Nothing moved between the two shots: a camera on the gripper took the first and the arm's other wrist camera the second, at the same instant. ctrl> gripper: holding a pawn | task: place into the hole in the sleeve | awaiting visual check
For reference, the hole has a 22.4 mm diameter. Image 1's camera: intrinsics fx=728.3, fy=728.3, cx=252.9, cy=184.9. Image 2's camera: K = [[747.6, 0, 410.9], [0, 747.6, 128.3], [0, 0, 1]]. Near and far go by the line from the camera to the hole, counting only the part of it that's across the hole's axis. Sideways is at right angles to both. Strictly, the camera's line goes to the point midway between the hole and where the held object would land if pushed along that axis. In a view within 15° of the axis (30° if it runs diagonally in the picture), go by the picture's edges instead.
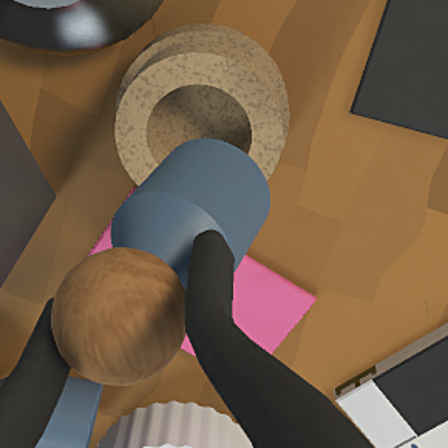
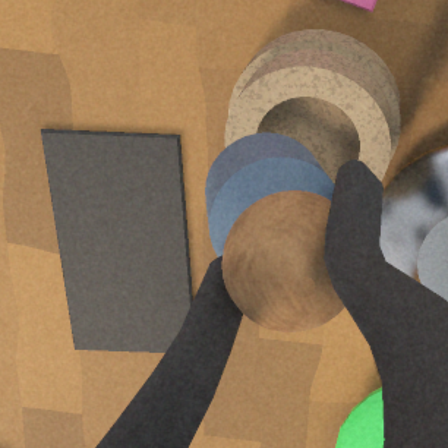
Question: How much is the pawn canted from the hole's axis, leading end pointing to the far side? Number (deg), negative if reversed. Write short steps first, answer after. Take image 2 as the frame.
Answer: Leading end at (265, 188)
30 mm back along its center line: (286, 243)
If it were straight, that would be at (229, 282)
The difference has a component of 47.6 px to the near side
At about 5.77 px/mm, that's 47.6 / 5.77 = 8.2 mm
Its back end leans asin(8.2 / 30) = 16° that way, so its leading end points to the far side
Final answer: 16
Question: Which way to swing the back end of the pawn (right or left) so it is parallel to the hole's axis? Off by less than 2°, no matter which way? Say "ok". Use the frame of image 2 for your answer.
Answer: left
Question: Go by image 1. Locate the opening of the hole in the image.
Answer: (199, 135)
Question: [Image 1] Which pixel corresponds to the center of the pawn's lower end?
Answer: (215, 190)
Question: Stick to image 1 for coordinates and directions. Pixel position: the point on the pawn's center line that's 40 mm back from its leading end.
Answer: (111, 328)
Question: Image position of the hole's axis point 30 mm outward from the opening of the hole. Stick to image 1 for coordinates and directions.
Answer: (187, 191)
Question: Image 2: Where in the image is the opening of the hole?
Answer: (307, 145)
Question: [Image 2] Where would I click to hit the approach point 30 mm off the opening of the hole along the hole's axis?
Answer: (286, 214)
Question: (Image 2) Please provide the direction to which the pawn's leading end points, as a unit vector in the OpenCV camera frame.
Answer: [-0.29, -0.19, 0.94]
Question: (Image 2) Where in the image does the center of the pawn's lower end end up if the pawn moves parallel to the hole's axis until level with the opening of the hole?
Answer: (284, 139)
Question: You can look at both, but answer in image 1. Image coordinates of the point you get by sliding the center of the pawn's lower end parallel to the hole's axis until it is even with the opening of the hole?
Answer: (220, 147)
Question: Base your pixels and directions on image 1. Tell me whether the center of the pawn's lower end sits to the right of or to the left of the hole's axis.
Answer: right
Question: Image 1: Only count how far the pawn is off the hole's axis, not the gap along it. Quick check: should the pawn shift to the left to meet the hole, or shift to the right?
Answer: It should shift to the left.
